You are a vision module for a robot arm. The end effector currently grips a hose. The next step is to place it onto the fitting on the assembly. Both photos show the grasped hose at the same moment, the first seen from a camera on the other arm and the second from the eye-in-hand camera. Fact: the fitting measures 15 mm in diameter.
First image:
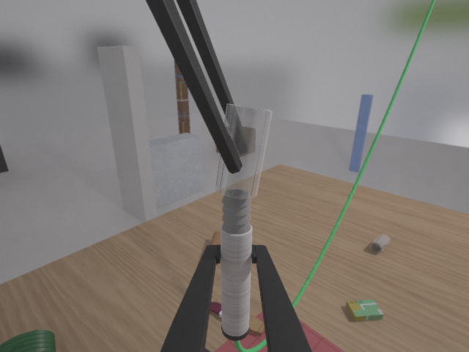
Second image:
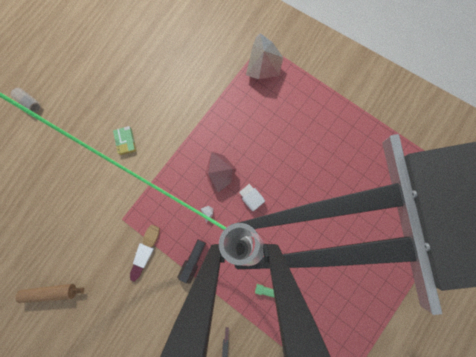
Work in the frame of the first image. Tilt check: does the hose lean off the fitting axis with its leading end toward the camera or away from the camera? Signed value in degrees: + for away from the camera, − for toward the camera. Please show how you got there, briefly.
If it were straight, the hose would be seen about 67° from end-on
It's seen about 72° from end-on
Its back end leans 72 - 67 = 5° away from the camera, so its leading end points toward the camera
=> -5
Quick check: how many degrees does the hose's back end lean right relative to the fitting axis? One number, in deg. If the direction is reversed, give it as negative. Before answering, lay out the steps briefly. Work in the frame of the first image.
Leading end at (235, 191)
30 mm back along its center line: (246, 128)
If it were straight, that would be at (236, 128)
The difference has a component of 10.0 px right
At about 2.28 px/mm, that's 10.0 / 2.28 = 4.4 mm
Its back end leans asin(4.4 / 30) = 8° that way, so its leading end points left
=> 8
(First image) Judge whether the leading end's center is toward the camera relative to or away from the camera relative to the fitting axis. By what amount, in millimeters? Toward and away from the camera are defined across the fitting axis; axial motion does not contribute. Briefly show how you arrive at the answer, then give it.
Leading end at (235, 191), fitting at (236, 192)
Gap along the axis ≈ 2.9 mm
Pushed straight on, it lands at (235, 197)
Its miss has a component of 4.9 px toward the camera
Scale that way ≈ 0.83 px/mm
Offset = 4.9 / 0.83 = 5.9 mm
=> 5.9 mm toward
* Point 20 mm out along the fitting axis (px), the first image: (237, 153)
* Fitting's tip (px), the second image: (239, 249)
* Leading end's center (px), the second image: (248, 248)
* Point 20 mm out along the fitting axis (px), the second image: (237, 251)
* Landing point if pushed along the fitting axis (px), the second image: (248, 248)
